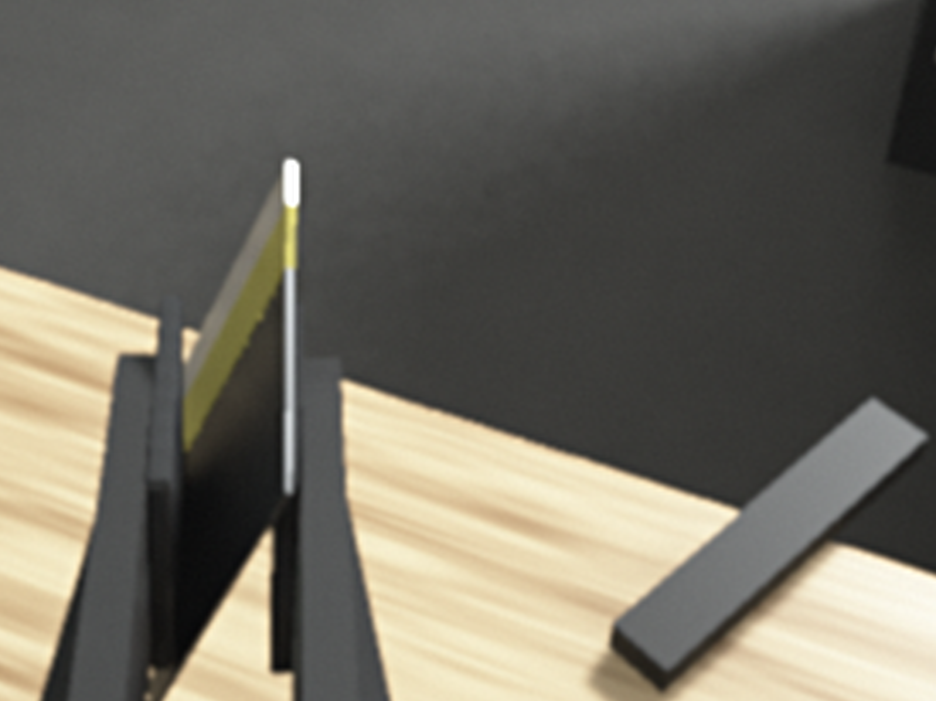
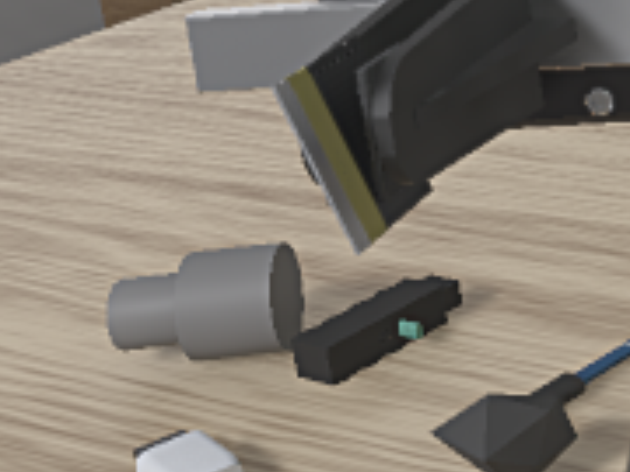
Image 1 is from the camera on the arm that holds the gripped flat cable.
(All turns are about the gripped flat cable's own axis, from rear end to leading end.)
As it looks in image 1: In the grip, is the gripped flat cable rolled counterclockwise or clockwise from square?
Clockwise
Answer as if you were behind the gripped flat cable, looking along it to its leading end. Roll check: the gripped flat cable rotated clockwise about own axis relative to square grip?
Yes
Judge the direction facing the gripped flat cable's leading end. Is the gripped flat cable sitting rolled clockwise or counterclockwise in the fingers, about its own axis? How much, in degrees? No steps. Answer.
18 deg counterclockwise
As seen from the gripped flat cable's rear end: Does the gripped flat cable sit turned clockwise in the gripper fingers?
Yes
